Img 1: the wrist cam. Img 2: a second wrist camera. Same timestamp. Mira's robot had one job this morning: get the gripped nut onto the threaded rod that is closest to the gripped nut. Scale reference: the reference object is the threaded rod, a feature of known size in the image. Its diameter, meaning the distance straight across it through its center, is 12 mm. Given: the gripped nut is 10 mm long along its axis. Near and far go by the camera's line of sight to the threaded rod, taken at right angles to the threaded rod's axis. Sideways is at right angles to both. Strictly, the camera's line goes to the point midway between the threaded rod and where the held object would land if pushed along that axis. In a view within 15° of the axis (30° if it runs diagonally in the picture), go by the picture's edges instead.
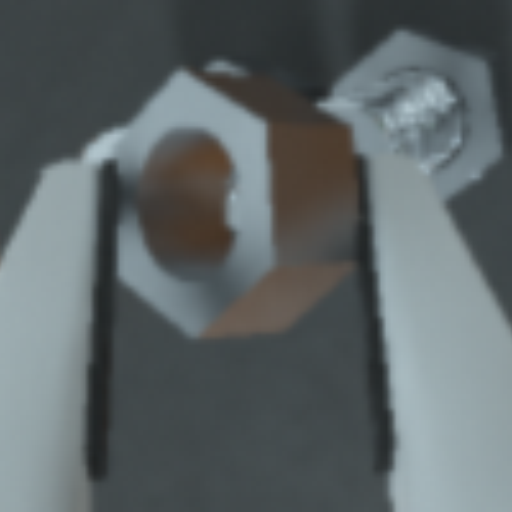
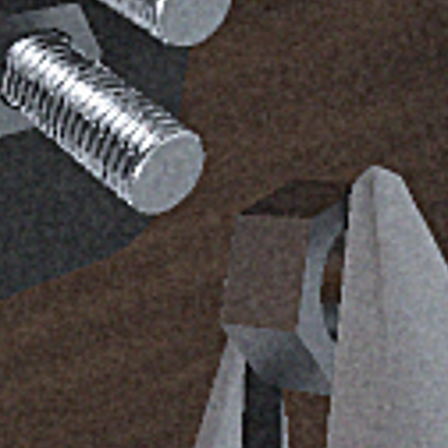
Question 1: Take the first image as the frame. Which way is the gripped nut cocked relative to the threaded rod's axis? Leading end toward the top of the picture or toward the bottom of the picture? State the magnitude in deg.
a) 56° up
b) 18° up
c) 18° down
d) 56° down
c
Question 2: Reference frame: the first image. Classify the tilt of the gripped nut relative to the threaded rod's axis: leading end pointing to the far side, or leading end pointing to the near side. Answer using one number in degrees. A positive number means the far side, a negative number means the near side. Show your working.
Leading end at (277, 202)
10 mm back along its center line: (188, 203)
If it were straight, that would be at (234, 223)
The difference has a component of 38.9 px to the far side
At about 11.37 px/mm, that's 38.9 / 11.37 = 3.4 mm
Its back end leans asin(3.4 / 10) = 20° that way, so its leading end points to the near side
Final answer: -20
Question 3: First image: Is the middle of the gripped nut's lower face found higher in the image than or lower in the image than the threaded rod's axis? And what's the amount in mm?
1.4 mm lower
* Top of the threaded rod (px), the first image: (337, 158)
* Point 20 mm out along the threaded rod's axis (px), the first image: (268, 190)
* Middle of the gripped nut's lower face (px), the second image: (277, 278)
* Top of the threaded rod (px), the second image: (169, 174)
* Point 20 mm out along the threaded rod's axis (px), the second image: (278, 260)
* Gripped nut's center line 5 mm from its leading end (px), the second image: (314, 282)
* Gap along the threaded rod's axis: 21.3 mm
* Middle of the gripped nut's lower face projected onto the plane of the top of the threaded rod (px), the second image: (161, 185)
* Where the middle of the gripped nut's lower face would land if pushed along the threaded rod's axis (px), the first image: (350, 166)
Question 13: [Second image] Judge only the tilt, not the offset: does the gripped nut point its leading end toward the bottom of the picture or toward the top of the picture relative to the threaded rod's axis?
Down
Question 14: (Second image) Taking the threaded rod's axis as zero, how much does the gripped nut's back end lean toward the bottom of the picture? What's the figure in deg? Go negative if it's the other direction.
-26
